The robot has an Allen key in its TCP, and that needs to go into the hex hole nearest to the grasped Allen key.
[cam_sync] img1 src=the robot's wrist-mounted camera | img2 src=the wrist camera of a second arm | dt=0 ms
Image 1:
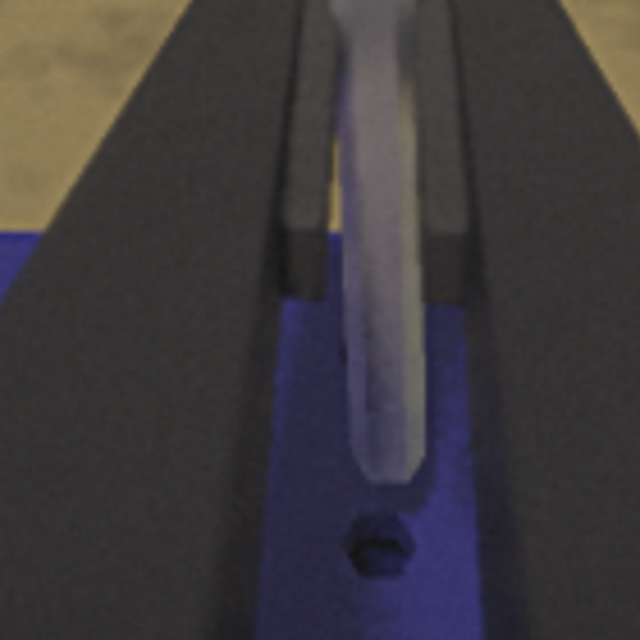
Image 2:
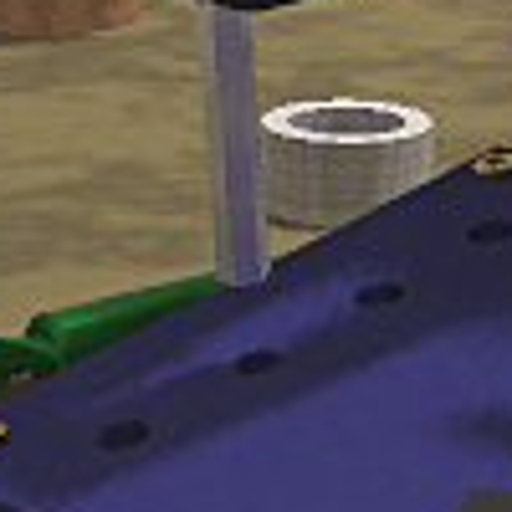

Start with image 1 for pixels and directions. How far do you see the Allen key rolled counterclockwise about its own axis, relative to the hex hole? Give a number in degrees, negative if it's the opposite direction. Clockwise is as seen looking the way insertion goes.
-2.1
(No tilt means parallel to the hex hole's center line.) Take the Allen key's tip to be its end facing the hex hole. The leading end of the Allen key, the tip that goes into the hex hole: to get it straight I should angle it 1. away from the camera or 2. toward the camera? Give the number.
2
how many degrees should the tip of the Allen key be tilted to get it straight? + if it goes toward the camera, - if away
+2.5°
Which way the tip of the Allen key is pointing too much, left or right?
It points too much to the right.
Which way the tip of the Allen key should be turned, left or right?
It should be turned to the left.
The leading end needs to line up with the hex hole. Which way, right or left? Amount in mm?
Left, 0.6 mm
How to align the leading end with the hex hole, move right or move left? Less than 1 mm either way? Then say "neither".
neither
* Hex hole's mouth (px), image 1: (378, 542)
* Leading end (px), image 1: (388, 456)
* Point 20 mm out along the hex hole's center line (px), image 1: (382, 314)
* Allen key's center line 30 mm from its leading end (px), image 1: (377, 97)
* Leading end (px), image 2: (244, 278)
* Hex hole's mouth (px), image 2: (255, 360)
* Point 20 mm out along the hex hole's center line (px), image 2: (227, 172)
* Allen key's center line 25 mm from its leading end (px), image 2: (224, 37)
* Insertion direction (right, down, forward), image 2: [0.10, 0.96, 0.25]
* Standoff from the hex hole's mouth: 8.5 mm
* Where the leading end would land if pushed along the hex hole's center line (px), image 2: (256, 357)
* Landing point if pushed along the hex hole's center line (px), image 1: (386, 549)
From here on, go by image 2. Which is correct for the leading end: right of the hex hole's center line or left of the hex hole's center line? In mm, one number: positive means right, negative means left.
0.1
